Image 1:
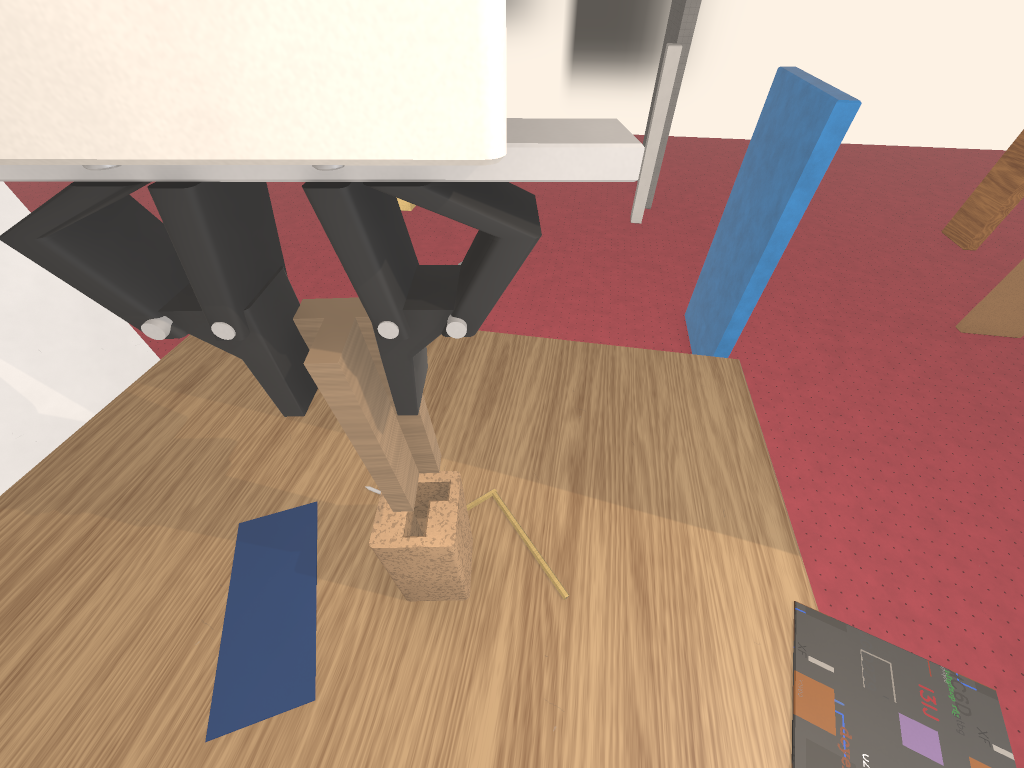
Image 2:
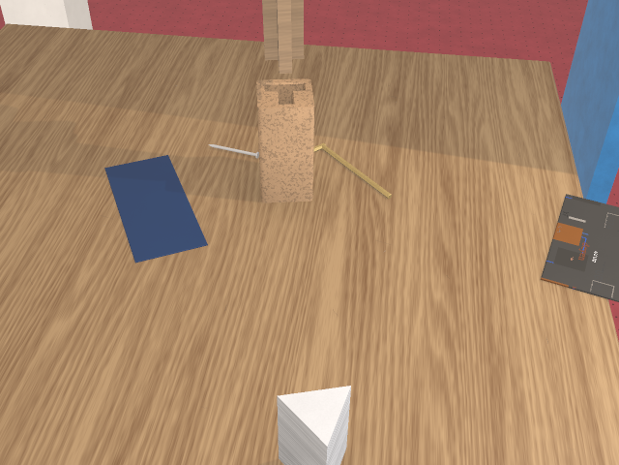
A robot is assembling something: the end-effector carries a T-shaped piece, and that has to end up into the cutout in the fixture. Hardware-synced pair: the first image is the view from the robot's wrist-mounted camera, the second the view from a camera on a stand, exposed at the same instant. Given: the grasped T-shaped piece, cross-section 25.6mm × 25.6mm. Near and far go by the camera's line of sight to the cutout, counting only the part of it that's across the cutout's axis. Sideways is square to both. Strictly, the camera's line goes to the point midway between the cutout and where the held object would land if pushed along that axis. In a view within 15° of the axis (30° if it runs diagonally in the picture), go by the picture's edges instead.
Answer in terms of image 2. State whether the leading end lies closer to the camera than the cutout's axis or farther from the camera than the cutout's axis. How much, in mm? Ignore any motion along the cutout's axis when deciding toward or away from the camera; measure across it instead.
0 mm

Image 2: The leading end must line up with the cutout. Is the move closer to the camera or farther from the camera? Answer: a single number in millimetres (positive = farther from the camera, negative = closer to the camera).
0

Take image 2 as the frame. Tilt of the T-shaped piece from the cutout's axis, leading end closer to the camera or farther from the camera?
Farther

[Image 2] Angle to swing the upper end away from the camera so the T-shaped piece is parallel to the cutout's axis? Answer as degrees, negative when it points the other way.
+3

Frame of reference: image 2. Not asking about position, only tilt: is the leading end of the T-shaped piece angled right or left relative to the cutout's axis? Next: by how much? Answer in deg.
Right, 1°
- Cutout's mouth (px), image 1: [417, 506]
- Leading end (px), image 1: [408, 482]
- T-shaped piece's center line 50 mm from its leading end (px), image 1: [374, 411]
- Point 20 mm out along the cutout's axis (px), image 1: [409, 485]
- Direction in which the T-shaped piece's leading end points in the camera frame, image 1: [0.02, 0.66, 0.75]
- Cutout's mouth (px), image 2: [284, 93]
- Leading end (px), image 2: [284, 62]
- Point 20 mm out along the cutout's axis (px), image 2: [284, 66]
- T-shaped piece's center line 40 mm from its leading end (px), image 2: [283, 5]
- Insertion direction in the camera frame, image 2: [-0.01, 0.76, 0.65]
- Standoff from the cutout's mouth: 23 mm
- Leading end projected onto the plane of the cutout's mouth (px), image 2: [285, 93]
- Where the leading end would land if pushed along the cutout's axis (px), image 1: [417, 507]

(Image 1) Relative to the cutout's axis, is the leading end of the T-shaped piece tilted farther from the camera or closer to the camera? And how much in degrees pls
Farther, 2°

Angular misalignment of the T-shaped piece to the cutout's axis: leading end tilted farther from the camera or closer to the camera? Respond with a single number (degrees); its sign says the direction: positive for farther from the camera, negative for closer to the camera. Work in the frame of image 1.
+2
